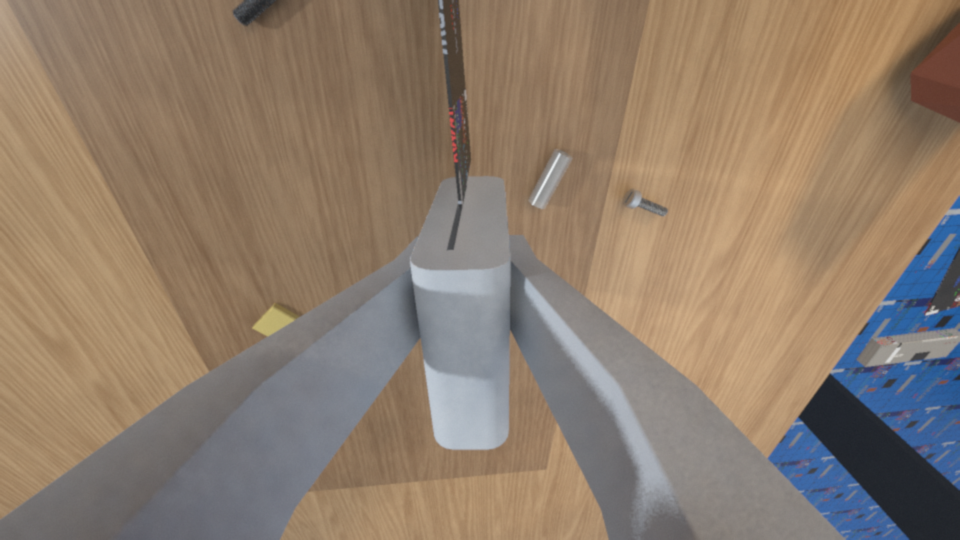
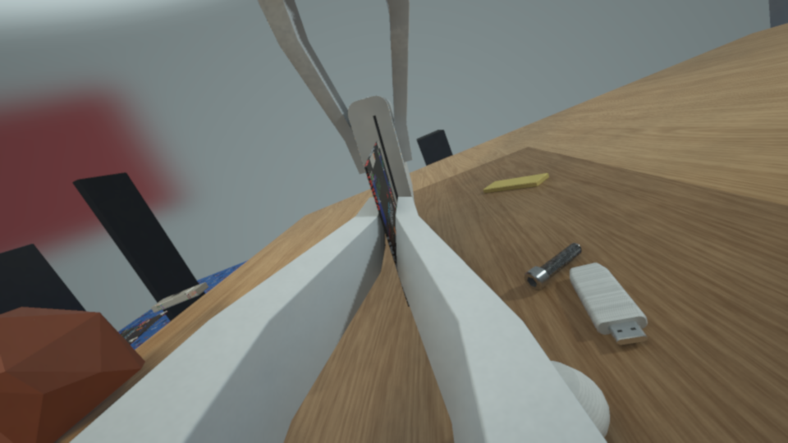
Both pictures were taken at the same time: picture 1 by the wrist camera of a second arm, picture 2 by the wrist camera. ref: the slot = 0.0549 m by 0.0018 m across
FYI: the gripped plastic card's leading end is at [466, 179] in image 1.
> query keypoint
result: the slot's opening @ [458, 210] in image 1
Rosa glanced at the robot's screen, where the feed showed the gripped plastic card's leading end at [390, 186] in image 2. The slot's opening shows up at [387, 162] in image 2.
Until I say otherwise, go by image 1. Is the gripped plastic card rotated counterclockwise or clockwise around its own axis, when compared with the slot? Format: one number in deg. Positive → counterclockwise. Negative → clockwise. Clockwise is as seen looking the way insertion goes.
0

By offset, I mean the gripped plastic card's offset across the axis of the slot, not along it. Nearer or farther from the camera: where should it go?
nearer

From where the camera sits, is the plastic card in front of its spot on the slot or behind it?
behind

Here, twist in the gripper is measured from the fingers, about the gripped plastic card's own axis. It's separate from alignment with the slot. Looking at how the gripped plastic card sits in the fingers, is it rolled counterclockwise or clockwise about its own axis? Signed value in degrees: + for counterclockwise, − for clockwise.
14
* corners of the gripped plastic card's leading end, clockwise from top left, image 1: [468, 160], [471, 160], [462, 206], [459, 207]

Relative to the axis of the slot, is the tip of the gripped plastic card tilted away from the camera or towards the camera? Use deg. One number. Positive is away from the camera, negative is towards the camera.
0

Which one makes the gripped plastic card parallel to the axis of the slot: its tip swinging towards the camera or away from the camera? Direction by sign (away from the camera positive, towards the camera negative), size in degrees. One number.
0
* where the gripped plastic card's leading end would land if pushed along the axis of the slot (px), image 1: [467, 196]
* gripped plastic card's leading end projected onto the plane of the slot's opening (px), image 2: [390, 183]
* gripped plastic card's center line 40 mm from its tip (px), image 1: [453, 34]
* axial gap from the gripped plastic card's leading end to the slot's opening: 5.7 mm
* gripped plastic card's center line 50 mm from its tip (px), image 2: [389, 211]
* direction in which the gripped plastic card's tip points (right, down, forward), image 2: [-0.02, -0.36, 0.93]
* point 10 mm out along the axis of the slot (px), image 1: [456, 177]

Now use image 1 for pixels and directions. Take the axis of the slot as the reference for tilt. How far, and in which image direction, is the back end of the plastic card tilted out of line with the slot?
2° to the left

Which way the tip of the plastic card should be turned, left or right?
It should be turned to the left.
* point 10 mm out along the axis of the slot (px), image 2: [386, 165]
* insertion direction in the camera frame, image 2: [0.01, -0.37, 0.93]
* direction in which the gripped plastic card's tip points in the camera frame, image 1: [0.06, 0.86, 0.51]

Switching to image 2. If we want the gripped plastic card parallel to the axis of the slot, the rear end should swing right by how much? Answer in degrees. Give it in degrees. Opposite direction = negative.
-2
